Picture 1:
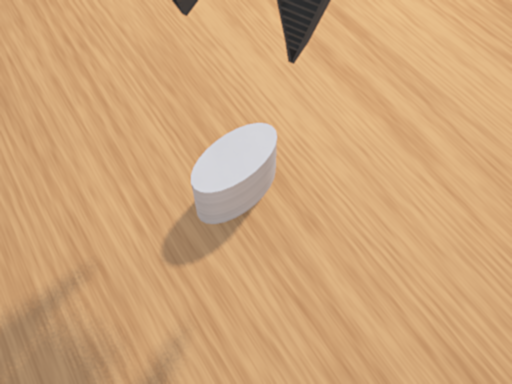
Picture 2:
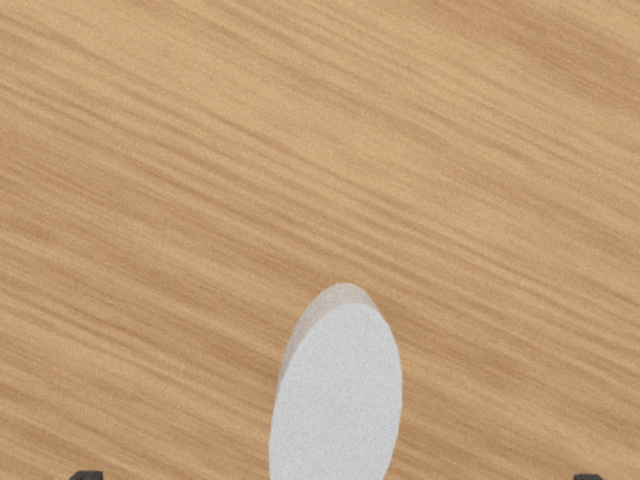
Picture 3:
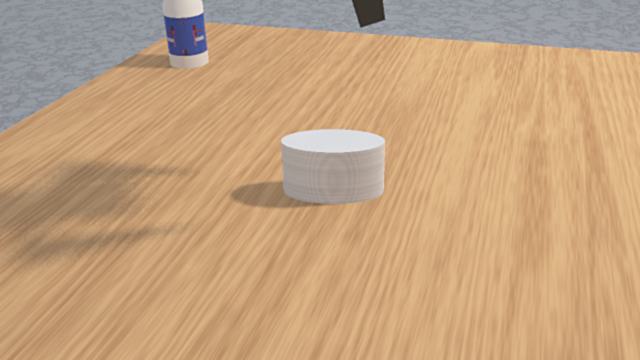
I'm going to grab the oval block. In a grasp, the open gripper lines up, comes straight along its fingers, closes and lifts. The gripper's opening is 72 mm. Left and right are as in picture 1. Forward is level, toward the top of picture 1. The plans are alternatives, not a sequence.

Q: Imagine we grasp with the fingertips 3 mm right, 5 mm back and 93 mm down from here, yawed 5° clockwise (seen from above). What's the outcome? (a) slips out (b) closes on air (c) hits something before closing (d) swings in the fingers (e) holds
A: b

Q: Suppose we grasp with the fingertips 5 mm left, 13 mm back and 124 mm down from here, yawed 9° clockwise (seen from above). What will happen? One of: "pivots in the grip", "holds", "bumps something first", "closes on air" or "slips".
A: holds

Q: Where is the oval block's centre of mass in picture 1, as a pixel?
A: [236, 173]

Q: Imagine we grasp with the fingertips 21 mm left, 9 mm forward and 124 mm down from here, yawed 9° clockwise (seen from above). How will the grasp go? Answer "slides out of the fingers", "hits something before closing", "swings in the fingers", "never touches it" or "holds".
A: hits something before closing

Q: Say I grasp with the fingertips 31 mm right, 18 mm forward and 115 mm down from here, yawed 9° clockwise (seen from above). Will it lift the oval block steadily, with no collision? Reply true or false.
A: false

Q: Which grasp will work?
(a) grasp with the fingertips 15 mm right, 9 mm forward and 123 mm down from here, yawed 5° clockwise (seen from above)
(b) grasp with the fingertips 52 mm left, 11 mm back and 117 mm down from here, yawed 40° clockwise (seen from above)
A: (a)

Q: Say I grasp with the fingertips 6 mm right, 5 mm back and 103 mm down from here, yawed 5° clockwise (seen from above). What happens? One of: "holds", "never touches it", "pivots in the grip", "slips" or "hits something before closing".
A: holds

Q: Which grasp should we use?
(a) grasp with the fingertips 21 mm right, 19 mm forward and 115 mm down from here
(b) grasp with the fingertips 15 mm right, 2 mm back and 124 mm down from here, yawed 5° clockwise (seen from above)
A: (b)

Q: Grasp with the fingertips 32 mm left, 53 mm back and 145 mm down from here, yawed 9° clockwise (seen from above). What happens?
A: A finger hits the table on the way in.

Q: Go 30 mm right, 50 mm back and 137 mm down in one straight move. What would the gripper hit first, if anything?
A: The oval block
